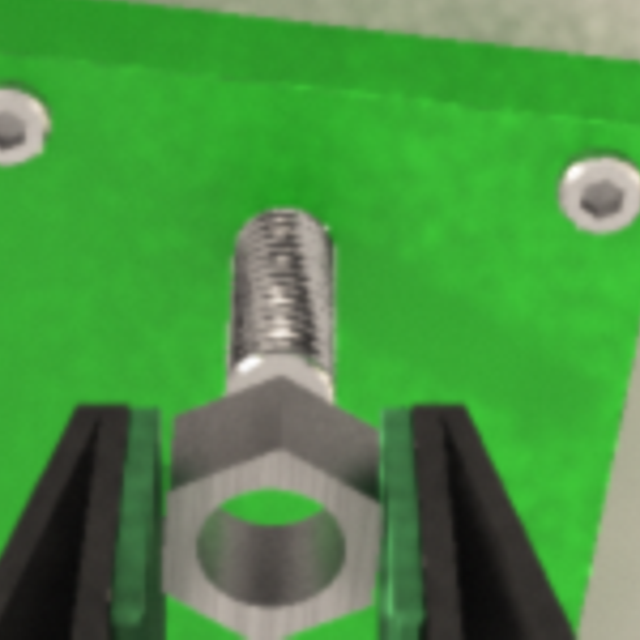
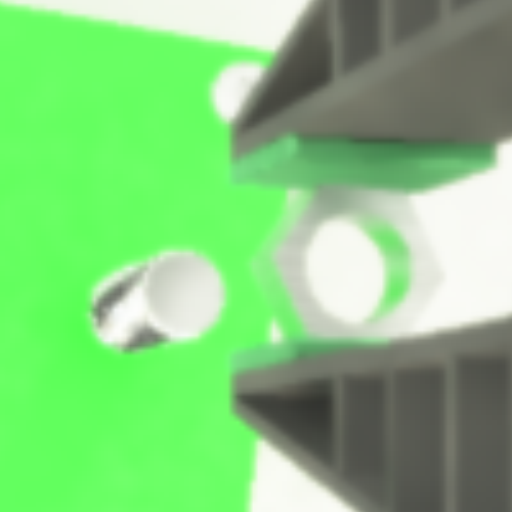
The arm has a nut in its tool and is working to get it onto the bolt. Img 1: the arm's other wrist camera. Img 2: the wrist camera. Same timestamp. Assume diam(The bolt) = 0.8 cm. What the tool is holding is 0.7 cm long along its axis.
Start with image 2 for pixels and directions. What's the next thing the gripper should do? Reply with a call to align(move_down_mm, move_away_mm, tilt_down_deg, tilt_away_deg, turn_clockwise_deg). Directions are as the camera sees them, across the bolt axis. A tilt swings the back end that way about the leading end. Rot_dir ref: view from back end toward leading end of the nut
align(-2.5, -7.5, 0, 2, 0)
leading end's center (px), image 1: (272, 468)
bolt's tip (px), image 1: (279, 401)
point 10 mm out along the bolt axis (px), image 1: (276, 500)
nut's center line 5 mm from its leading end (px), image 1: (271, 526)
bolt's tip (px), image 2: (183, 293)
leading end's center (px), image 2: (333, 275)
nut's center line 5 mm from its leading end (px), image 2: (353, 269)
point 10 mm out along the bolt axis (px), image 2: (217, 281)
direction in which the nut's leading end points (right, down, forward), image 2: [-0.23, 0.00, 0.97]
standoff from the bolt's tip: 0.016 m
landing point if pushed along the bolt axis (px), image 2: (269, 295)
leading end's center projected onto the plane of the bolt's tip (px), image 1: (278, 305)
